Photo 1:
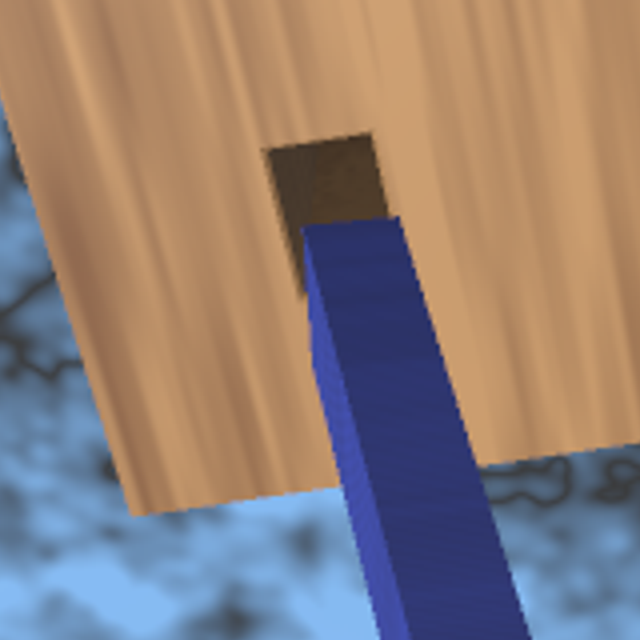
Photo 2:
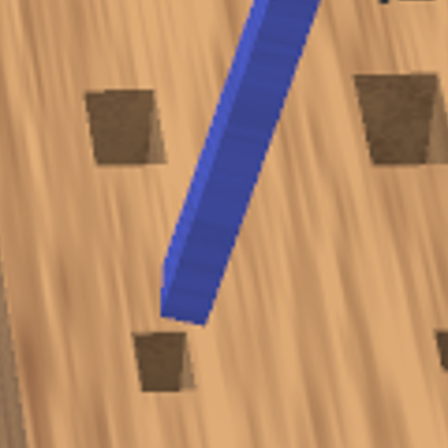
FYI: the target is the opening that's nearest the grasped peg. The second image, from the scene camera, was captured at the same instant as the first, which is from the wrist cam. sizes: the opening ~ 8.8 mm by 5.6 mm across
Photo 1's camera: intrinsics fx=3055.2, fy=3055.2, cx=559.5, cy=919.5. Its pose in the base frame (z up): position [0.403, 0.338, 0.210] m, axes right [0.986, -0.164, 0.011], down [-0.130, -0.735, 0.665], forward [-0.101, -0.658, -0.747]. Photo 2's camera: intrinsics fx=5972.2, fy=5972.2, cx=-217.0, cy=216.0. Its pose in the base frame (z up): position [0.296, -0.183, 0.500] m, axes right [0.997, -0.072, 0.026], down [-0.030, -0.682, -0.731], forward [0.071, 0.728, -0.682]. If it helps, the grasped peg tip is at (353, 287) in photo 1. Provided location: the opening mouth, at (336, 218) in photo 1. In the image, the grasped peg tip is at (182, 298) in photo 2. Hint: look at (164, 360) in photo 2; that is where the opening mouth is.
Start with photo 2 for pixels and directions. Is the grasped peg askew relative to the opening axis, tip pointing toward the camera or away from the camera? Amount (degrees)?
1° toward
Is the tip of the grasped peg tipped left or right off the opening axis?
left
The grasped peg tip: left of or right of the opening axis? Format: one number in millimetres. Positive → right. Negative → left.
1.3
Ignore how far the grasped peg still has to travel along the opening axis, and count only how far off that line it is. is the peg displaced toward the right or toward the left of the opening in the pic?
toward the right
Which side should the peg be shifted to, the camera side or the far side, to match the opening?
The camera side, 0.7 mm.
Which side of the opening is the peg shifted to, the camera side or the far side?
The far side, 0.7 mm.
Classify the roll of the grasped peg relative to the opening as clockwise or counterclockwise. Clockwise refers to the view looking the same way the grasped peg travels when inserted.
clockwise
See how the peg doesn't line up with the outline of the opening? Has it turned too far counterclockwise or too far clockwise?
clockwise
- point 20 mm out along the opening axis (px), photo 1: (318, 421)
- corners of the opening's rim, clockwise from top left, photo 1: (266, 152), (371, 135), (404, 281), (303, 297)
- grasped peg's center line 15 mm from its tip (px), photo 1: (396, 439)
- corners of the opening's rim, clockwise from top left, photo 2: (133, 331), (186, 330), (196, 388), (142, 390)
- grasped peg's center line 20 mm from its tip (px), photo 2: (231, 159)
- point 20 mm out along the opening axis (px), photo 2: (178, 220)
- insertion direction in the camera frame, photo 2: [-0.03, 0.73, 0.68]
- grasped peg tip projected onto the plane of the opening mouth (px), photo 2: (177, 356)
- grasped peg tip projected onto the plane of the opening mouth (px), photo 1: (359, 206)
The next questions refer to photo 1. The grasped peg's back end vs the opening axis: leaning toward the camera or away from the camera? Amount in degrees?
2° toward
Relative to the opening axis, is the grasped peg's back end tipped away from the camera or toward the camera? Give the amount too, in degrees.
2° toward
